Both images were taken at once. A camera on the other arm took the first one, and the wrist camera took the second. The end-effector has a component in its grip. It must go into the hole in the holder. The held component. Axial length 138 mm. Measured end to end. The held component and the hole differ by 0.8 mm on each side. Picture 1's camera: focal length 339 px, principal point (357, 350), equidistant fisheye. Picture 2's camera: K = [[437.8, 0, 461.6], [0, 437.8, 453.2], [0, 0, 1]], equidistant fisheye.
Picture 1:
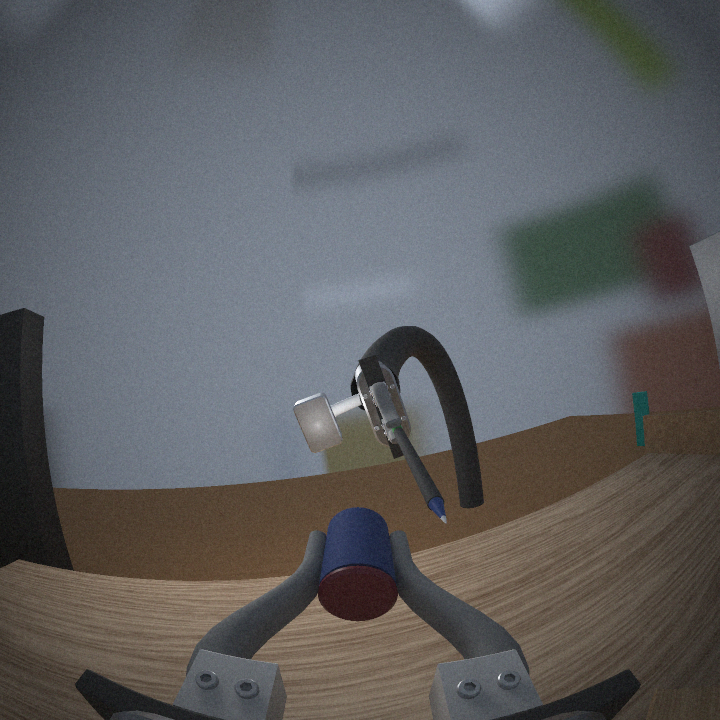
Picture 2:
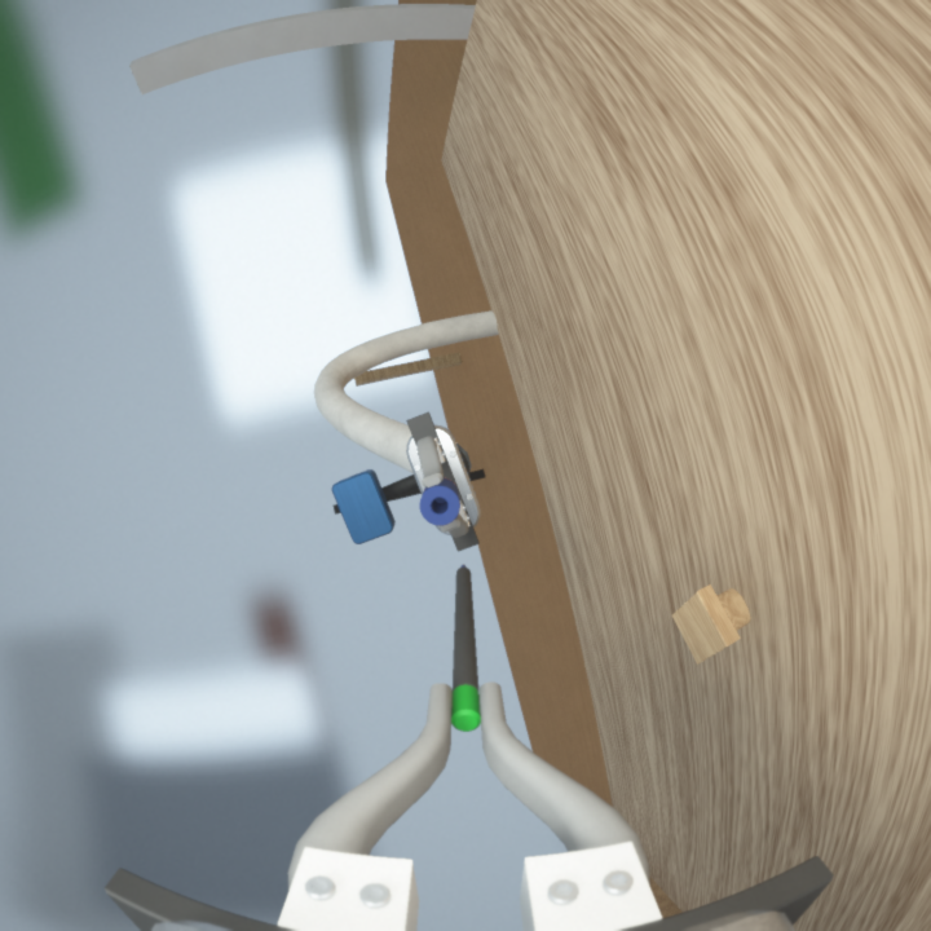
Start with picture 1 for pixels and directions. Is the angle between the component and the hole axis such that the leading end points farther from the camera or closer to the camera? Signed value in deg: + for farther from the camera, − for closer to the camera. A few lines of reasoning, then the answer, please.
Leading end at (446, 523)
50 mm back along its center line: (420, 473)
If it were straight, that would be at (423, 474)
The difference has a component of 1.8 px closer to the camera
At about 1.7 px/mm, that's 1.8 / 1.7 = 1.1 mm
Its rear end leans asin(1.1 / 50) = 1° that way, so its leading end points farther from the camera
So: 1

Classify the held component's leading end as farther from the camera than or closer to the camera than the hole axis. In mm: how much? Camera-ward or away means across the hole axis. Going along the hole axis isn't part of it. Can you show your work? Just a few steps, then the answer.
Leading end at (446, 523), hole at (357, 531)
Gap along the axis ≈ 4.6 mm
Pushed straight in, it lands at (448, 529)
Its miss has a component of 18.4 px farther from the camera
Scale that way ≈ 2.16 px/mm
Offset = 18.4 / 2.16 = 8.5 mm
So: 8.5 mm farther

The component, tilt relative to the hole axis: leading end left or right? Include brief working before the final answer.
Leading end at (446, 523)
50 mm back along its center line: (420, 473)
If it were straight, that would be at (423, 474)
The difference has a component of 2.8 px left
At about 1.92 px/mm, that's 2.8 / 1.92 = 1.5 mm
Its rear end leans asin(1.5 / 50) = 2° that way, so its leading end points right
So: right
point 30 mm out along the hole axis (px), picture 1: (357, 496)
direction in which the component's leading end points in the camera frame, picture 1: [0.03, 0.06, -1.00]
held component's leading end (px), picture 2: (463, 564)
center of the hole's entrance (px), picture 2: (439, 506)
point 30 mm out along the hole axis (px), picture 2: (438, 518)
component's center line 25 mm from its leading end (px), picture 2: (463, 579)
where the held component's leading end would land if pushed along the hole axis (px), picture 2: (463, 561)

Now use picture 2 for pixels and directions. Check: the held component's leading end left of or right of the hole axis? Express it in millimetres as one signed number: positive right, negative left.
12.4

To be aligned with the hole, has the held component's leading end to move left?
yes
